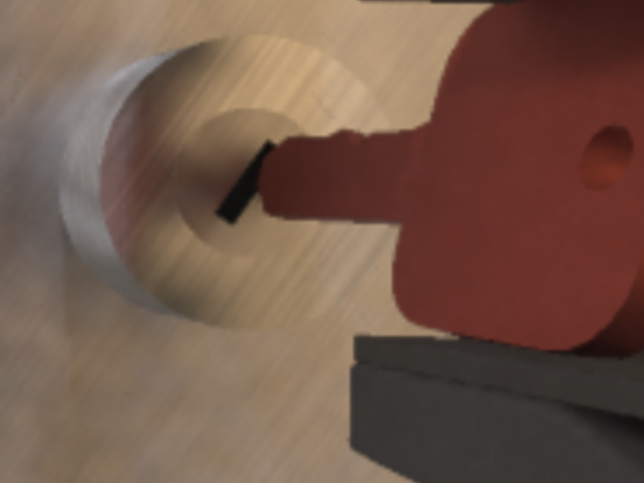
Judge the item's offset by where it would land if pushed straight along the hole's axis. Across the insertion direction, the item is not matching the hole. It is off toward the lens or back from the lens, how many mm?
Back from the lens, 2 mm.
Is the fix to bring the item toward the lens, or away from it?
Toward the lens, 2 mm.
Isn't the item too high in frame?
Yes
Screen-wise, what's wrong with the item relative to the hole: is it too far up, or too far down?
It's too far up on the screen.
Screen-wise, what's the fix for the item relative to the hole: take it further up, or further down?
Take it further down on the screen.
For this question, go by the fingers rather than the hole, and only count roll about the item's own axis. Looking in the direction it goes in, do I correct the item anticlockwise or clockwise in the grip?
anticlockwise
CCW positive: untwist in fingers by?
+13.2°
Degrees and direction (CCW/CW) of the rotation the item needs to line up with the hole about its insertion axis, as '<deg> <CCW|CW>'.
20.5 CW
